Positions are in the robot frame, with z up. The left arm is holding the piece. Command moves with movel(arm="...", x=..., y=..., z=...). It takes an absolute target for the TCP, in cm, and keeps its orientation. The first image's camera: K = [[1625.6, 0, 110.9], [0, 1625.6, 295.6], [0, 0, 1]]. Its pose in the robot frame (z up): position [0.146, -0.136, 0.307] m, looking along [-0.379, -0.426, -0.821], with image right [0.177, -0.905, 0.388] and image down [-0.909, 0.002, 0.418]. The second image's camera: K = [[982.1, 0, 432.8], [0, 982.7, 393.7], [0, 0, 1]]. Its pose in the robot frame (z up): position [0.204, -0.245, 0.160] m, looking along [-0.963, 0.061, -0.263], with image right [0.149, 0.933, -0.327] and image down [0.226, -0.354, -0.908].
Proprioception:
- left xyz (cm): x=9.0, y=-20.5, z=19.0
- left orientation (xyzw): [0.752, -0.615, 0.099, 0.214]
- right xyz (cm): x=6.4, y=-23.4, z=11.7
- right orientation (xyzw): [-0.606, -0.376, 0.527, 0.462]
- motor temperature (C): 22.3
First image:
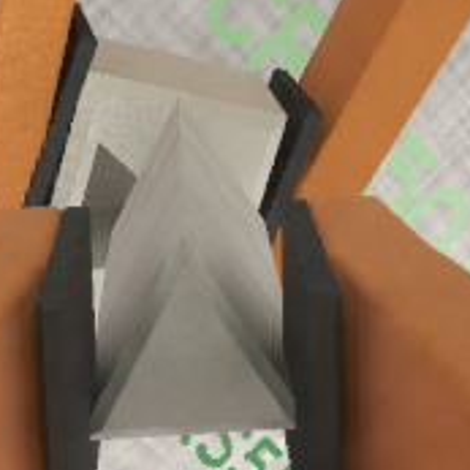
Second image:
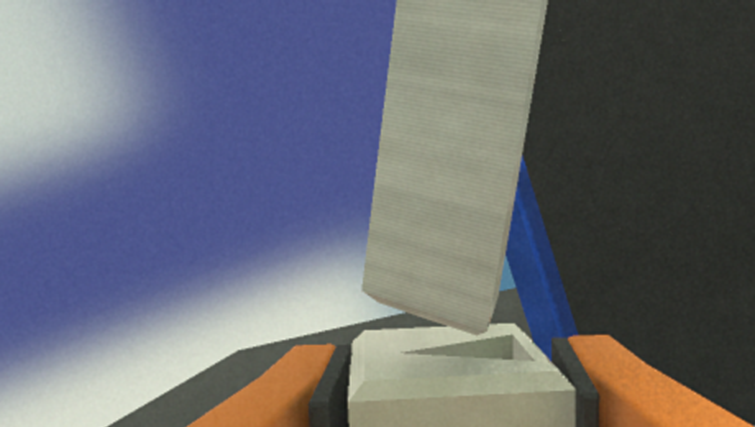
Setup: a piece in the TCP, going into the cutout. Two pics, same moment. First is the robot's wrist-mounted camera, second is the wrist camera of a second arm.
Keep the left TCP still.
movel(arm="left", x=9.0, y=-20.5, z=19.0)

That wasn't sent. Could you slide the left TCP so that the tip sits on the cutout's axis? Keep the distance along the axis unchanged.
movel(arm="left", x=8.1, y=-19.9, z=18.8)
